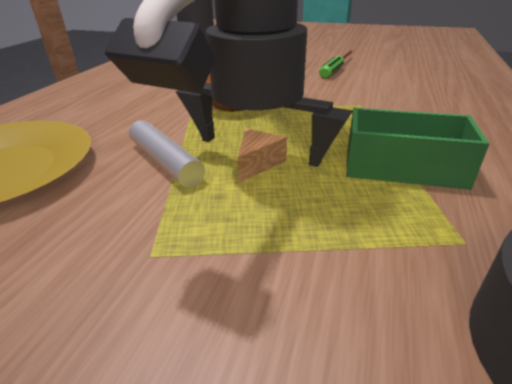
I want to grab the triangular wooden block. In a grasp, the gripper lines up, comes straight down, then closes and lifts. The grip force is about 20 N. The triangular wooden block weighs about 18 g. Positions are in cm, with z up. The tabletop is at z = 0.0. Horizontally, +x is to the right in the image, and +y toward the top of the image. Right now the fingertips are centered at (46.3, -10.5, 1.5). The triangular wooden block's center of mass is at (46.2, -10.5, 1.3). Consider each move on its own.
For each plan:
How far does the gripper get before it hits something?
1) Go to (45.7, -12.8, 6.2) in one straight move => All the way
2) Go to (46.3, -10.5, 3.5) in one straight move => All the way
